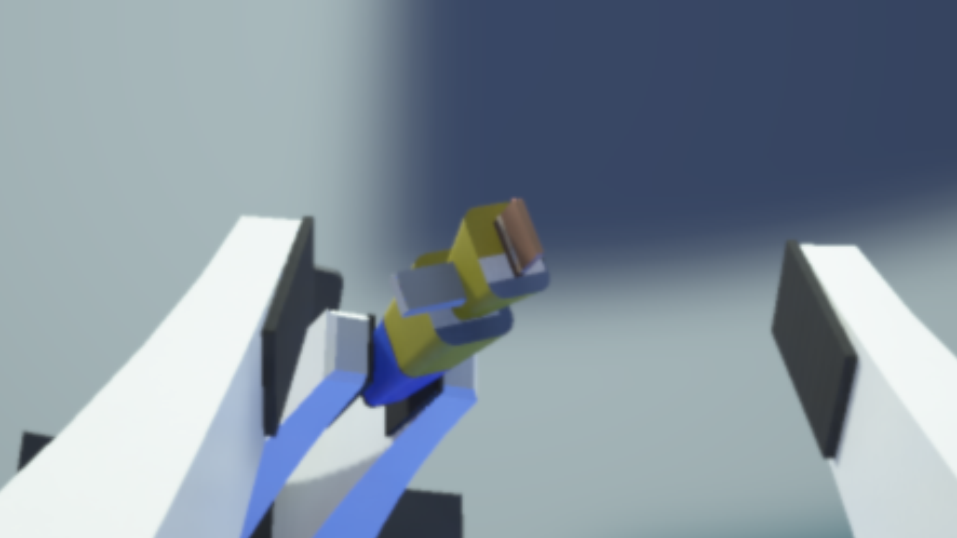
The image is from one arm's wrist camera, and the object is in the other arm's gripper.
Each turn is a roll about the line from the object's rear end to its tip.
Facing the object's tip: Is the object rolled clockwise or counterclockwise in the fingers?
counterclockwise
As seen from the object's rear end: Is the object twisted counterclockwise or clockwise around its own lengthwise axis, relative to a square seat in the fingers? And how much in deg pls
21 degrees clockwise
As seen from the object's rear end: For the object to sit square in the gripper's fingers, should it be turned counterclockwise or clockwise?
counterclockwise
